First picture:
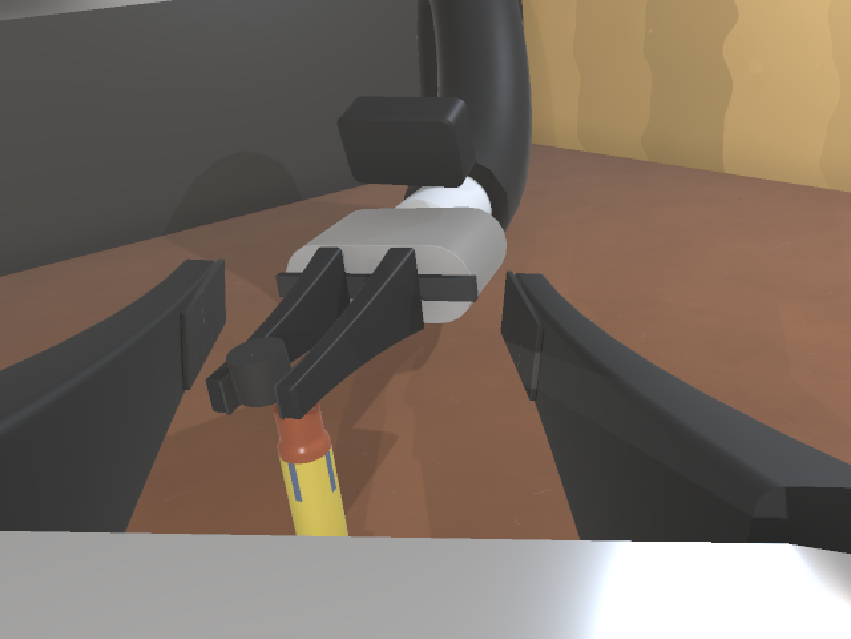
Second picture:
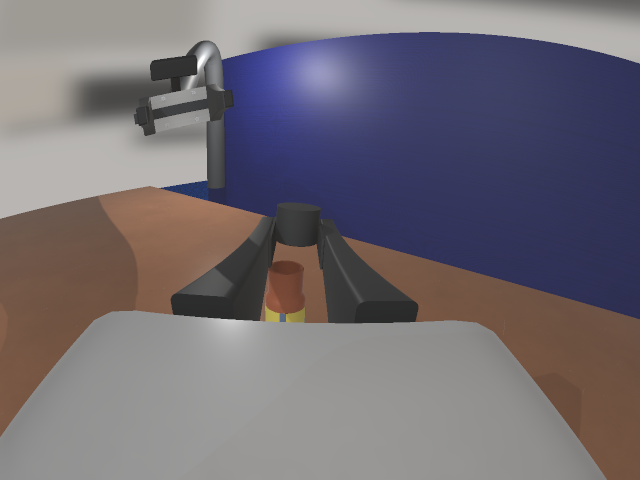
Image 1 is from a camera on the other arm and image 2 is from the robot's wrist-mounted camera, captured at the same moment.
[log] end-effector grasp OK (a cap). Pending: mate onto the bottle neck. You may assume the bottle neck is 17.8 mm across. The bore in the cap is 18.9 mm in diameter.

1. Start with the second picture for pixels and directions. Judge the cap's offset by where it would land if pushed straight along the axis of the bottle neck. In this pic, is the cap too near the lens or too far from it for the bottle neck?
Too far
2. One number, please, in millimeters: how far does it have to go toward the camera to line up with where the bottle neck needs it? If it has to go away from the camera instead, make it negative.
+9.9 mm
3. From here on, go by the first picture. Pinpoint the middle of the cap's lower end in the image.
x=267, y=392
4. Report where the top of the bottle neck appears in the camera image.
x=296, y=404
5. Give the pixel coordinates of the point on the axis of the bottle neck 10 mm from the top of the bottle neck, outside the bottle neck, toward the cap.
x=291, y=381
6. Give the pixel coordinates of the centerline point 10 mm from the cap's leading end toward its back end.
x=260, y=369
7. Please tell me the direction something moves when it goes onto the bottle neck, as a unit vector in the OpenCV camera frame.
[0.11, 0.91, 0.39]
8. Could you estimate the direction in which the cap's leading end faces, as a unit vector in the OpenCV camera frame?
[0.18, 0.89, 0.42]
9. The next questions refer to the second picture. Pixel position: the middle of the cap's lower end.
x=296, y=240
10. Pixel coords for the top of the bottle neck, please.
x=285, y=267
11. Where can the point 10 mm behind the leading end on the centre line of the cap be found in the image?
x=297, y=221
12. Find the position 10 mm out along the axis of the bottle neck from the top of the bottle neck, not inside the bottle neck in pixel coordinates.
x=286, y=248
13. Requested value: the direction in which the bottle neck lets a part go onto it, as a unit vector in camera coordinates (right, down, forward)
[-0.06, 0.94, 0.33]
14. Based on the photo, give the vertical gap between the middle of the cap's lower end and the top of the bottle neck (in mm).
10.7
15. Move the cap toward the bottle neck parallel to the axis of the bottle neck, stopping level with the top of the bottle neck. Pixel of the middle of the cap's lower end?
x=295, y=259
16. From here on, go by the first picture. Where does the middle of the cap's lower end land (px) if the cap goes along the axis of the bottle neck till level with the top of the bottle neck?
x=273, y=416
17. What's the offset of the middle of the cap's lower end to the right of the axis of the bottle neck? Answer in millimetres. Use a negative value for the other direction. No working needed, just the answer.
-9.5
